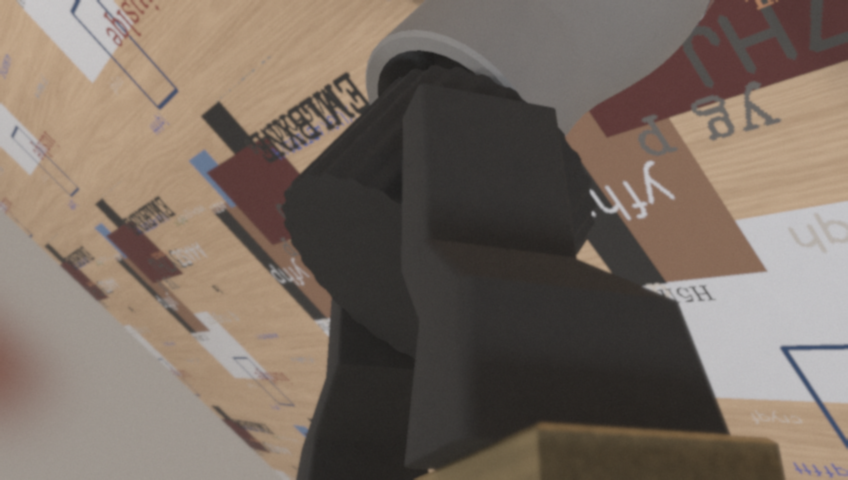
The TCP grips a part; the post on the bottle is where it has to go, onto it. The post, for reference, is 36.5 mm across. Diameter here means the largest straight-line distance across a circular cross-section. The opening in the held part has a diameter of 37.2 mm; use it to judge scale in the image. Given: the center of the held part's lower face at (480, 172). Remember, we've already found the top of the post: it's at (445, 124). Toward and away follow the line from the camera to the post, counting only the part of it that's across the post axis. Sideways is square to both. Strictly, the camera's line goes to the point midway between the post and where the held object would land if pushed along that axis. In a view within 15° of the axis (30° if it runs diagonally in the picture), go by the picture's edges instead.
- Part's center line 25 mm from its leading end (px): (399, 271)
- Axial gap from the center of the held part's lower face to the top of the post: 4 mm
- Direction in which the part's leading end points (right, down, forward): [0.55, -0.67, 0.50]

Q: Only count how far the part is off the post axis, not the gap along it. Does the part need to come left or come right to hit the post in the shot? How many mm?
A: Left, 10 mm

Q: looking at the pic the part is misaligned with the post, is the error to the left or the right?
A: to the right
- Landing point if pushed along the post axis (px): (491, 159)

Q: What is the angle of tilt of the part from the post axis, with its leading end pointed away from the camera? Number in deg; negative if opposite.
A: 0

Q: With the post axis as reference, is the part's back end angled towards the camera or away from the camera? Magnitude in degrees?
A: 0°
